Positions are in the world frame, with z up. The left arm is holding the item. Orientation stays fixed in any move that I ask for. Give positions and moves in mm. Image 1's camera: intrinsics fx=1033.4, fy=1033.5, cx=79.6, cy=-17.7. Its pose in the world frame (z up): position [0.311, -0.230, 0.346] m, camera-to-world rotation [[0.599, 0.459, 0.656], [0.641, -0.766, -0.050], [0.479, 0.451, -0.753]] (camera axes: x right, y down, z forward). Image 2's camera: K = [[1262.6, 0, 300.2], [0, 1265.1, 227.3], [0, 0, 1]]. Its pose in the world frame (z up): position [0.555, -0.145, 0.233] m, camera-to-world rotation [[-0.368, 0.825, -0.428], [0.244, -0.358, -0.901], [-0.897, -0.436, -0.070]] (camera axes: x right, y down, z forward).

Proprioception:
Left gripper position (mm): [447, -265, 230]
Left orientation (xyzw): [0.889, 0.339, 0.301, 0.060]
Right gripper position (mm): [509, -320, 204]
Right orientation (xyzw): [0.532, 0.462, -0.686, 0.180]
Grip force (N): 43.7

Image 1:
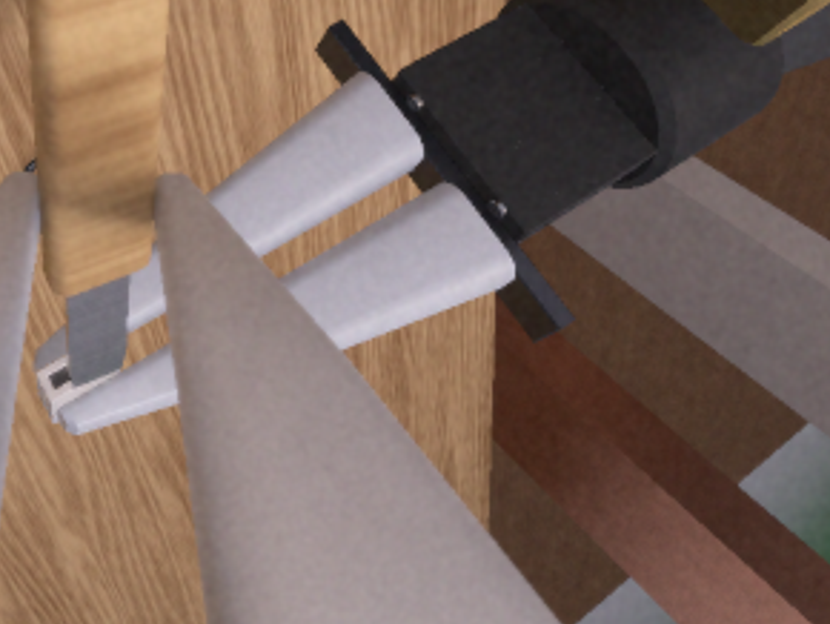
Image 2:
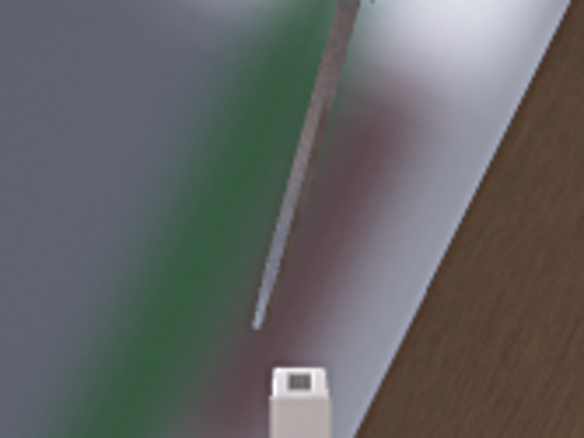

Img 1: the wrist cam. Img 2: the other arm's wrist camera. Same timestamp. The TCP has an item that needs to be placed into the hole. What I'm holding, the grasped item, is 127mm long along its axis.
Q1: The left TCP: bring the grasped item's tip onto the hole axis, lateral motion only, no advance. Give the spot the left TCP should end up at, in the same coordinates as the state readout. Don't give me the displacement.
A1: [444, -265, 225]
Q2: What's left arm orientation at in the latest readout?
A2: [0.889, 0.339, 0.301, 0.060]
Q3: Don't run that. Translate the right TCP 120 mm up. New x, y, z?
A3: [509, -320, 324]
